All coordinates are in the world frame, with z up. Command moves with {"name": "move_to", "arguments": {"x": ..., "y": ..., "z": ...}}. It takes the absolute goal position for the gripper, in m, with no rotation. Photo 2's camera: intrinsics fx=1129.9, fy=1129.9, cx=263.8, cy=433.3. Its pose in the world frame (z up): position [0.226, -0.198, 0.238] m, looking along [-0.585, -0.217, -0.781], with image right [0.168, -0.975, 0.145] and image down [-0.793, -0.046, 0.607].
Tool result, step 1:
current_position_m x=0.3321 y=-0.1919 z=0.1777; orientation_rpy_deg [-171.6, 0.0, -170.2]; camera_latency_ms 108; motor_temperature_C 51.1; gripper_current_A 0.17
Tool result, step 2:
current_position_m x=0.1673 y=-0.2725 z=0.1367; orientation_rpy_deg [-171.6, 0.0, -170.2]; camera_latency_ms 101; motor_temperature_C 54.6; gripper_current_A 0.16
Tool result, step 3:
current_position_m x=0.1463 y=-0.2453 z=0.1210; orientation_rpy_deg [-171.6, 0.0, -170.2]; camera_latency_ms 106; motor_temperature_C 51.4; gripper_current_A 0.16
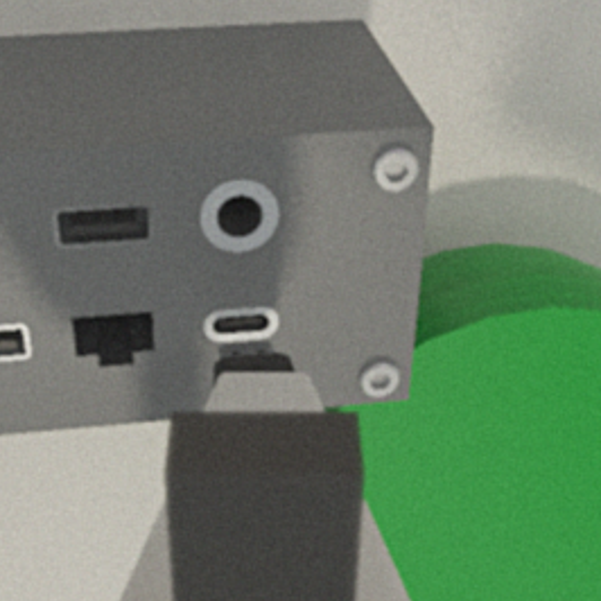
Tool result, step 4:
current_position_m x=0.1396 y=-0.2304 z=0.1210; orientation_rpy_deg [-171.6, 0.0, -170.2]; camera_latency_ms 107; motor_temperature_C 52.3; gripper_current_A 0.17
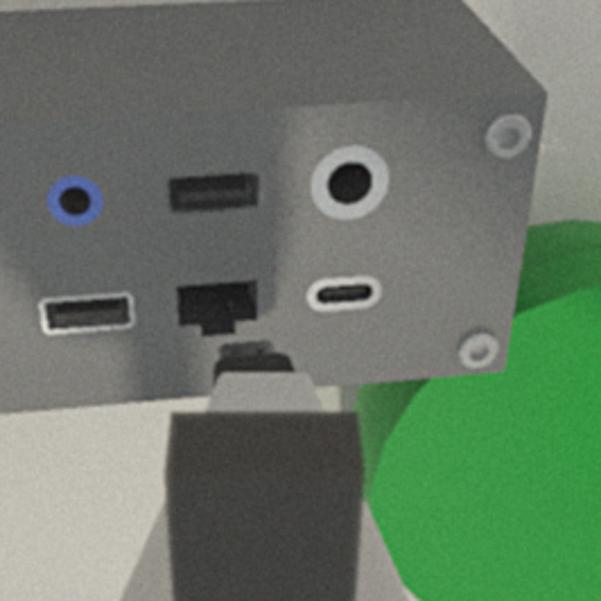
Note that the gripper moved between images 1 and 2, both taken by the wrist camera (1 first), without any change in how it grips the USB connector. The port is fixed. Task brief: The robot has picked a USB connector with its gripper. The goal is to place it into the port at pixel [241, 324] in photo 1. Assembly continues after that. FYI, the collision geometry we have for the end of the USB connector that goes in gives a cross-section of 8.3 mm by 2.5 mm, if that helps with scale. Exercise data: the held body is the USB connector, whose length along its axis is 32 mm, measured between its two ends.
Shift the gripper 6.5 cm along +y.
{"name": "move_to", "arguments": {"x": 0.1396, "y": -0.1654, "z": 0.1210}}
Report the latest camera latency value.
107 ms
